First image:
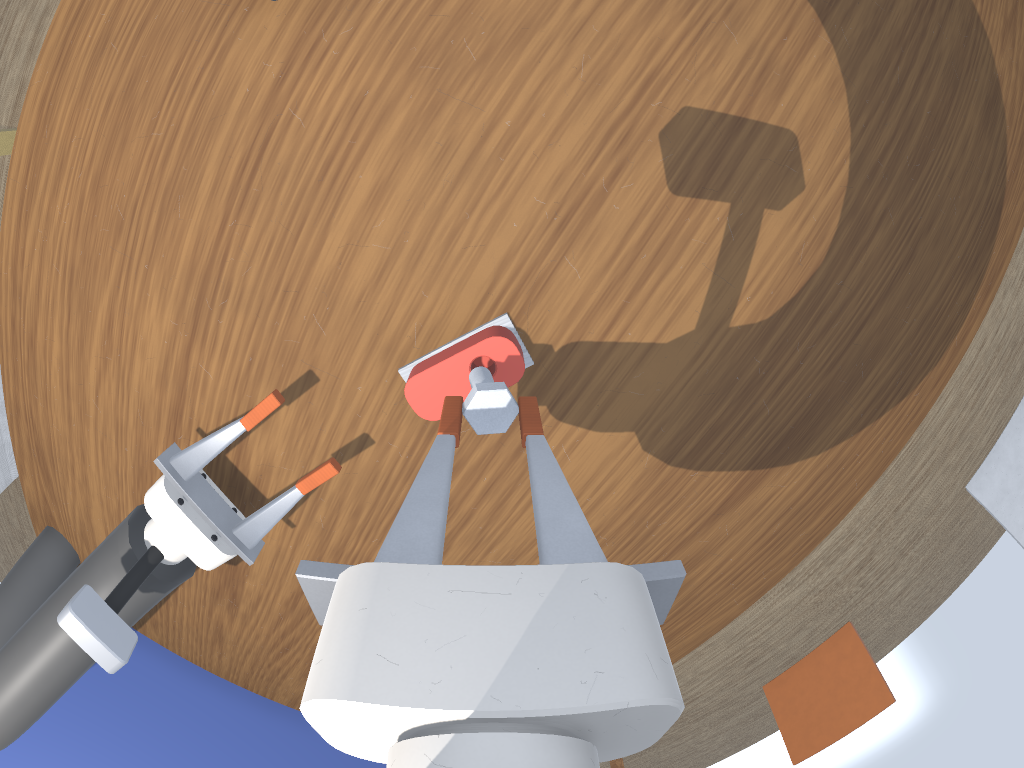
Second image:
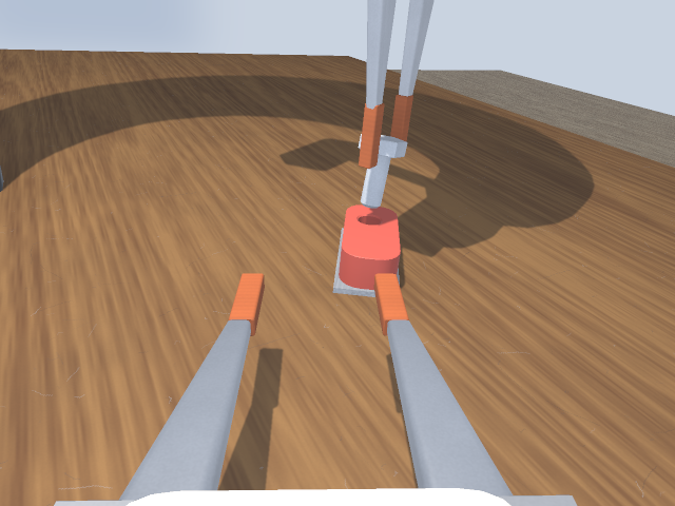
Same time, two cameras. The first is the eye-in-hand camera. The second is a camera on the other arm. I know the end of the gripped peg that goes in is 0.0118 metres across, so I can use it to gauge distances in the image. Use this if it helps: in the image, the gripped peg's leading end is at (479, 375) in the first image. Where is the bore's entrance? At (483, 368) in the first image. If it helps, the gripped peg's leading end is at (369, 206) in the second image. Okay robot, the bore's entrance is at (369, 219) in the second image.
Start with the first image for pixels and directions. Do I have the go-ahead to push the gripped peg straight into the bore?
Not yet. Tilt the gripped peg's rear end 10° to the left, pivoting on its tip. Shift the gripped peg 2 mm to the right. Then slide it straight in.
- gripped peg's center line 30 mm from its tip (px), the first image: (488, 403)
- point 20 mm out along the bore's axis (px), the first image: (482, 384)
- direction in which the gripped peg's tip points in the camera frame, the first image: [-0.19, -0.43, 0.88]
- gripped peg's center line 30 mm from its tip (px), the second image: (380, 154)
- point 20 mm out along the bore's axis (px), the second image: (373, 187)
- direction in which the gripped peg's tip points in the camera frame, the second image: [-0.18, 0.92, 0.34]
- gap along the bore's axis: 9 mm
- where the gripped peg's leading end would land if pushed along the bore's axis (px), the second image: (368, 220)
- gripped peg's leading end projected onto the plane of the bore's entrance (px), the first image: (480, 368)

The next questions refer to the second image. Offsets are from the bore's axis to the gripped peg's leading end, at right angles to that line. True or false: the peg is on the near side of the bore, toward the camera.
True

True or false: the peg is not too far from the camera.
True

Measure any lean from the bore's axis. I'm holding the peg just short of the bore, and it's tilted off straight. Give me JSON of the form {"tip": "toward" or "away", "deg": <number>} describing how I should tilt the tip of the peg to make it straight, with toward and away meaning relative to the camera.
{"tip": "away", "deg": 8}

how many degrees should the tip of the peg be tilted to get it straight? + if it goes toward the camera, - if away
-8°
